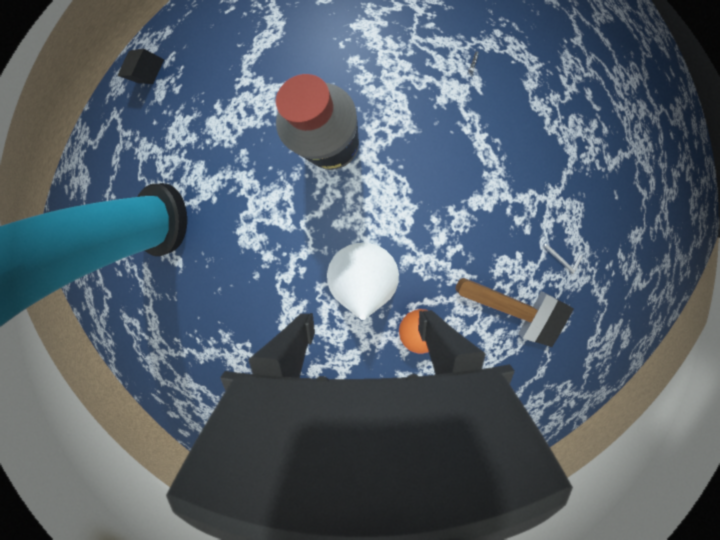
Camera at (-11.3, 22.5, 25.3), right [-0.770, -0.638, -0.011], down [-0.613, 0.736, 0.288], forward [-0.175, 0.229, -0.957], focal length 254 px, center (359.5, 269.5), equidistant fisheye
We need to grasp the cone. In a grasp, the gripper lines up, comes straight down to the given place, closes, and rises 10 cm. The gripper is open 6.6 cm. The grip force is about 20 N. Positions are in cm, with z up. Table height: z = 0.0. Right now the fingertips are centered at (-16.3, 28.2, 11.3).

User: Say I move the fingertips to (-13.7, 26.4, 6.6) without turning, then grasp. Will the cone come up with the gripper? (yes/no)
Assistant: no

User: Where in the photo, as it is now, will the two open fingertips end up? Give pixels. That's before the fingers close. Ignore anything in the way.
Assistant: (312, 257) and (398, 255)

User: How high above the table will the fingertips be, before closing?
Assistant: 6.6 cm

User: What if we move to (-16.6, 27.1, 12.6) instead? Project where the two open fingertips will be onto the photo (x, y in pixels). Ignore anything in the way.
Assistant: (325, 323) and (439, 319)

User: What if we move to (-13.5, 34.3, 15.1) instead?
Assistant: (214, 386) and (316, 397)

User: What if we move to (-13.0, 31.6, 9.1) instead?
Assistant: (258, 312) and (345, 313)

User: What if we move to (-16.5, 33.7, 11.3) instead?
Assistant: (274, 371) and (364, 374)

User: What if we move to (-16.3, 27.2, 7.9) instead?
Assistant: (330, 291) and (419, 289)

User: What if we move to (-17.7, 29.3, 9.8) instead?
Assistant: (325, 334) and (417, 332)

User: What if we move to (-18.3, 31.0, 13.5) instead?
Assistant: (309, 386) and (415, 384)

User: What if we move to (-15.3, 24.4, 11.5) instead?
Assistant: (337, 269) and (450, 266)
